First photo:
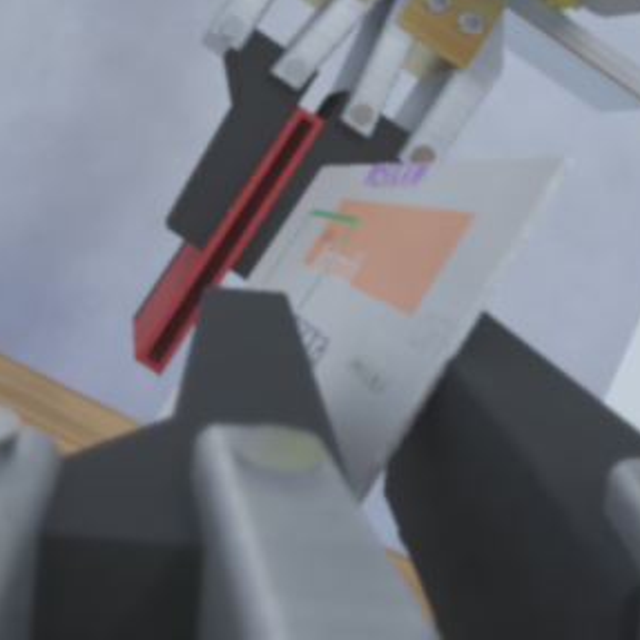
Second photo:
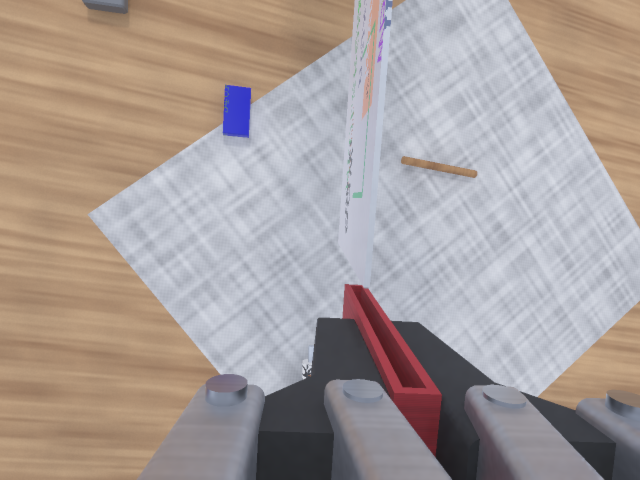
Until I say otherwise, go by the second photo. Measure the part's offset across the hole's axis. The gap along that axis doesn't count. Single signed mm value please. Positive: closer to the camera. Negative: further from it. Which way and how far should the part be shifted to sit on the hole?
5.8
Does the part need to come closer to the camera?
Yes.
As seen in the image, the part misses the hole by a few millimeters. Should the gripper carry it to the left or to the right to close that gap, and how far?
To the right, 6.4 mm
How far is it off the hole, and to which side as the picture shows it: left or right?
6.4 mm to the left
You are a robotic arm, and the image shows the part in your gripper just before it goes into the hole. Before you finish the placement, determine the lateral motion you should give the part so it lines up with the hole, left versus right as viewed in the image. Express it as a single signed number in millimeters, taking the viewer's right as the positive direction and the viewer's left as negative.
+6.4 mm
